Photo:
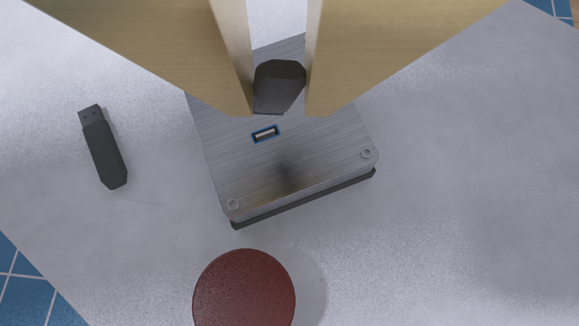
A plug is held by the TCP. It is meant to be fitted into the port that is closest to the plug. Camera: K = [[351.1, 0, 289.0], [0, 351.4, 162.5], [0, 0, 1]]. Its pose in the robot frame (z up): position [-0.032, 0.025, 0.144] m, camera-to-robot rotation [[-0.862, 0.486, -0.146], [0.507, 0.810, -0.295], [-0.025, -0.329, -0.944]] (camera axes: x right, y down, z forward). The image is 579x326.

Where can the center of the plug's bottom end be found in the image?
(268, 109)
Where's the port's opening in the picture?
(265, 133)
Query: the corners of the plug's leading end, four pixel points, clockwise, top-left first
(252, 103), (283, 104), (282, 115), (252, 114)
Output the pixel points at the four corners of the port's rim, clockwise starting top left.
(251, 134), (275, 125), (279, 133), (255, 142)
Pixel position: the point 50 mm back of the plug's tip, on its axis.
(283, 72)
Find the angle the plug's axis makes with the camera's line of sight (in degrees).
12°
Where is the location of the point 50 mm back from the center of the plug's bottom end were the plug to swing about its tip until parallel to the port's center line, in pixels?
(252, 19)
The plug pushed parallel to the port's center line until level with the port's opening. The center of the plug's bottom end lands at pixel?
(273, 138)
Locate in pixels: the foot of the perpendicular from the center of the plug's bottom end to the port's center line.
(258, 103)
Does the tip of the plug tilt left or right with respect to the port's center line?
left
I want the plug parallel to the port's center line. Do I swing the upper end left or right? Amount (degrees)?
left, 6°
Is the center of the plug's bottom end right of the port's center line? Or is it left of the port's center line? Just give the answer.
right
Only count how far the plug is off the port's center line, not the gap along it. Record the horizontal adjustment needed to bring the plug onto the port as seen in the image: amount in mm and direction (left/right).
3 mm left
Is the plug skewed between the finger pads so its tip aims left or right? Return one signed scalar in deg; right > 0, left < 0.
-8
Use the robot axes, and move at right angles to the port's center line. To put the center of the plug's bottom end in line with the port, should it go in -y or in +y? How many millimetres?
-y, 4 mm
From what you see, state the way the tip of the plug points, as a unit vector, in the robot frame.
[-0.01, -0.33, -0.94]
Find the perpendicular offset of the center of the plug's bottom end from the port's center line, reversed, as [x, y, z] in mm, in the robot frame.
[1.9, -4.1, 0.0]
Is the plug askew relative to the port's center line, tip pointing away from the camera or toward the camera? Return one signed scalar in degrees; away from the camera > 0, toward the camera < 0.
18
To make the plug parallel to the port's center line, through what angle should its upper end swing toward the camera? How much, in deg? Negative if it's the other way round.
-18
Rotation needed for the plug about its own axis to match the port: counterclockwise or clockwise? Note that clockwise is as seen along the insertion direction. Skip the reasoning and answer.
counterclockwise
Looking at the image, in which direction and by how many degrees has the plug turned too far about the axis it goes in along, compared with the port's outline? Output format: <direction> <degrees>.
clockwise 21
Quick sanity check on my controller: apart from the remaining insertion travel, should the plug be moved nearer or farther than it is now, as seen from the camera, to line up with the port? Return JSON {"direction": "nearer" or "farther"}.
{"direction": "farther"}
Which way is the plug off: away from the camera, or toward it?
toward
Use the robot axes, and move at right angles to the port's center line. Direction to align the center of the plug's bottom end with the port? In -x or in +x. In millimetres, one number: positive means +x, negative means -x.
2
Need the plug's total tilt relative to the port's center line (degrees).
19°
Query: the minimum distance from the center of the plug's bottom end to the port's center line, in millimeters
4 mm
